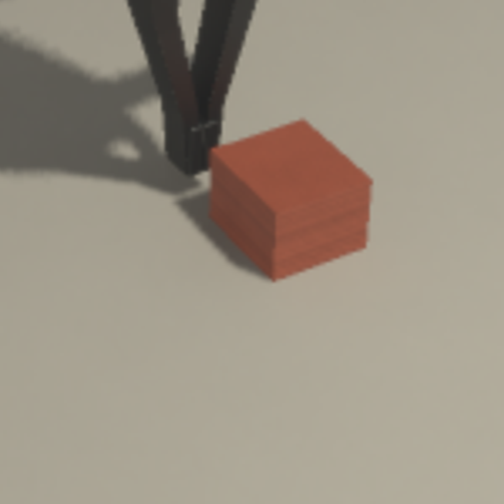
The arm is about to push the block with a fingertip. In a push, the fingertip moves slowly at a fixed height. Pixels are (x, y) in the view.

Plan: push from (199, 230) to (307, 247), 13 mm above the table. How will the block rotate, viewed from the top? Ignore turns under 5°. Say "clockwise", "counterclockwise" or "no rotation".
counterclockwise

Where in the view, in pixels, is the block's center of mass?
(288, 198)
